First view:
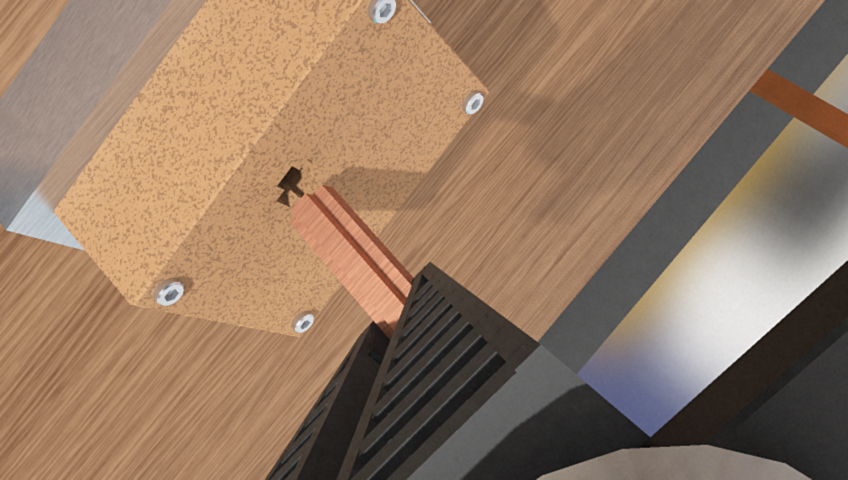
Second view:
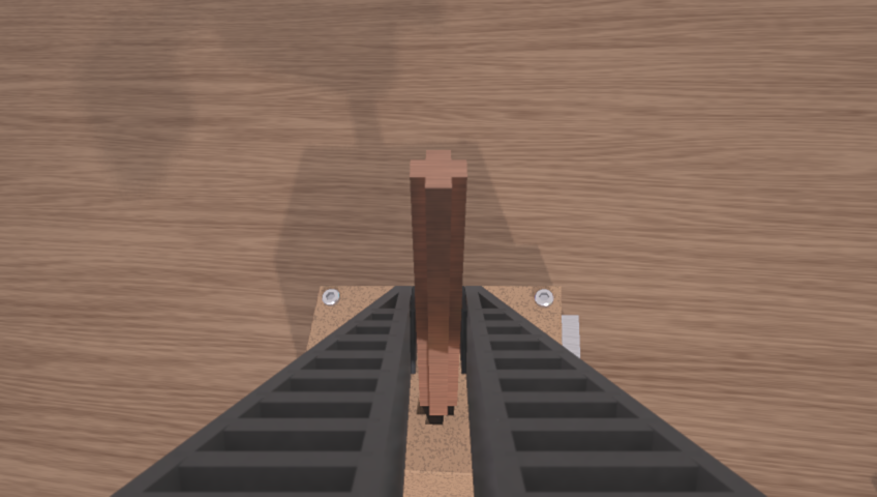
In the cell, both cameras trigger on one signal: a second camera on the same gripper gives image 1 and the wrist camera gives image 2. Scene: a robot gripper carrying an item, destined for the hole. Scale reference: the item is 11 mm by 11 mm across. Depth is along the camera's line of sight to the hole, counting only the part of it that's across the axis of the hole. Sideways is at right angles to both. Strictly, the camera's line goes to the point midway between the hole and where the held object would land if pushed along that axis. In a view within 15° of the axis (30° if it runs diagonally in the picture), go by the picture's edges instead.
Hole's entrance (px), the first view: (298,183)
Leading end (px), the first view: (311,204)
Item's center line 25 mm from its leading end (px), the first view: (383,287)
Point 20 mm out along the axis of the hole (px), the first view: (357,236)
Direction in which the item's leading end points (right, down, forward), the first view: [-0.64, -0.70, 0.31]
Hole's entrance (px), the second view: (435,406)
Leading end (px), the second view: (438,398)
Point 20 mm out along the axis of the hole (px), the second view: (425,379)
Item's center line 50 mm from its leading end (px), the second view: (438,294)
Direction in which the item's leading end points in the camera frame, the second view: [0.00, 0.67, 0.74]
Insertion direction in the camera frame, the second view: [0.14, 0.57, 0.81]
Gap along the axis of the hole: 5.7 mm
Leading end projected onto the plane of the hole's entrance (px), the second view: (441,405)
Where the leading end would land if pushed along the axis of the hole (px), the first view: (295,189)
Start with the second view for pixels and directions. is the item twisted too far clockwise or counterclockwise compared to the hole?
counterclockwise
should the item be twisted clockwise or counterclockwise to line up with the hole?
clockwise
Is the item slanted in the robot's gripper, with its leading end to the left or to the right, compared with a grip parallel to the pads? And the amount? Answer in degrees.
0°
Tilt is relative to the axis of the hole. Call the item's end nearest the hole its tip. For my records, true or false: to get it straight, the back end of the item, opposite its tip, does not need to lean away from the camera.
True
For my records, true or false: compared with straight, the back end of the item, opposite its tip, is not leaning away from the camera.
False
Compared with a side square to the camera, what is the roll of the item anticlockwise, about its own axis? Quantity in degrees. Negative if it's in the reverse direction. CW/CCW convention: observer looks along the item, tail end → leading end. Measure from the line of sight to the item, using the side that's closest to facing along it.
0
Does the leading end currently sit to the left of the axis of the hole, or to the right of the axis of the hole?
Right
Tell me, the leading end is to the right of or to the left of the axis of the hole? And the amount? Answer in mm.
Right, 1.6 mm
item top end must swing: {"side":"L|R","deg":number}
{"side":"L","deg":10}
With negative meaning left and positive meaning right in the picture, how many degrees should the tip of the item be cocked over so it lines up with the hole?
10°
